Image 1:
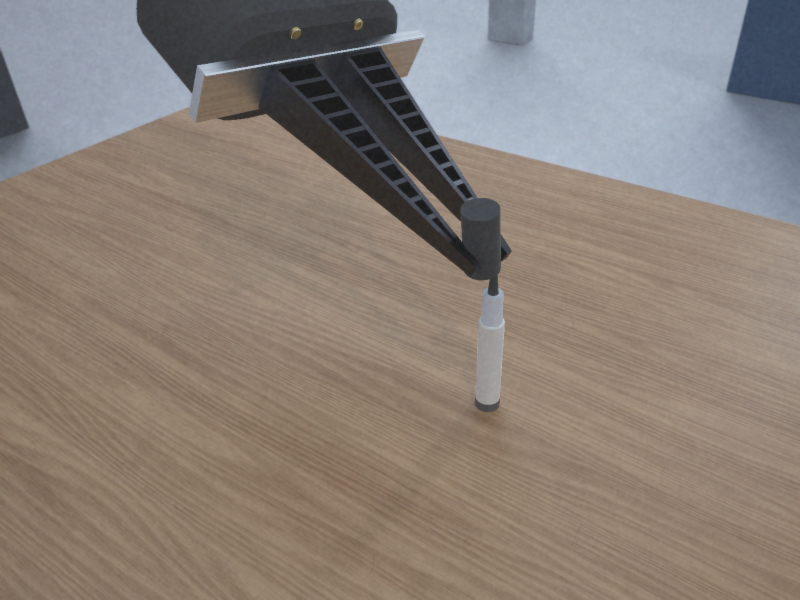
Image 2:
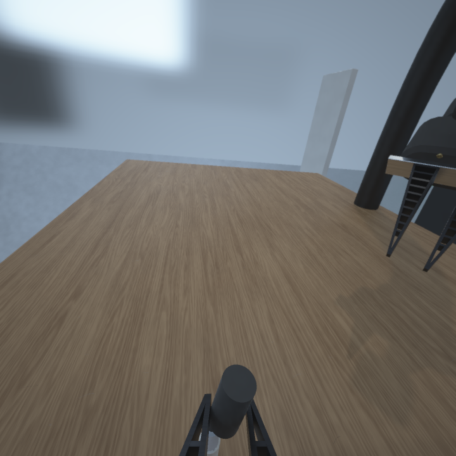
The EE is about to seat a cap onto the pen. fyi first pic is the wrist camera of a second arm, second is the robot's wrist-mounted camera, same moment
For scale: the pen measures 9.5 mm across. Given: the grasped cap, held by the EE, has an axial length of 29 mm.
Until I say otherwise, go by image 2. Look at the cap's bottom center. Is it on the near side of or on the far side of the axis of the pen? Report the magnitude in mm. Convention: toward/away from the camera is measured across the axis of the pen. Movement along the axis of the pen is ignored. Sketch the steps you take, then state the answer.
Image 2: bottom at (223, 419), pen at (213, 416)
Image 1: bottom at (482, 268), pen at (494, 273)
Let g be the gap along the axis, d the offset away from image 2's camera, and s the offset to the right in image 2
s ≈ 5.3 mm
In image 2 it looks -0.3 mm out along the axis: 0.4 g + 0.92 d - 0.04 s = -0.3
In image 1 it looks 1.7 mm out along the axis: 0.83 g - 0.4 d - 0.39 s = 1.7
Solving: g = 3.7 mm, d = -1.7 mm
Answer: Near side, 1.7 mm
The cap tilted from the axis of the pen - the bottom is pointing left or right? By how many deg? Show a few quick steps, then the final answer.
Bottom at (223, 419)
20 mm back along its center line: (234, 394)
If it were straight, that would be at (228, 395)
The difference has a component of 5.6 px right
At about 2.34 px/mm, that's 5.6 / 2.34 = 2.4 mm
Its upper end leans asin(2.4 / 20) = 7° that way, so its bottom points left
Answer: Left, 7°
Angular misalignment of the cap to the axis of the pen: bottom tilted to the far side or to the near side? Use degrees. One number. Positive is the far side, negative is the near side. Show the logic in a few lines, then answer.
If it were straight, the cap would be seen about 23° from end-on
It's seen about 27° from end-on
Its upper end leans 27 - 23 = 4° to the far side, so its bottom points to the near side
Answer: -4
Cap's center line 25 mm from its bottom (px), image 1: (480, 218)
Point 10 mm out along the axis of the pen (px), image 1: (495, 252)
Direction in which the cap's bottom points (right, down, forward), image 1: [0.09, 0.73, 0.67]
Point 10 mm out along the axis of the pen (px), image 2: (214, 405)
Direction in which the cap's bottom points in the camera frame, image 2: [-0.23, 0.88, 0.42]
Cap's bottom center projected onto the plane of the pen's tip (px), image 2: (223, 422)
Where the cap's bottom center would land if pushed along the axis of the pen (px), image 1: (481, 276)
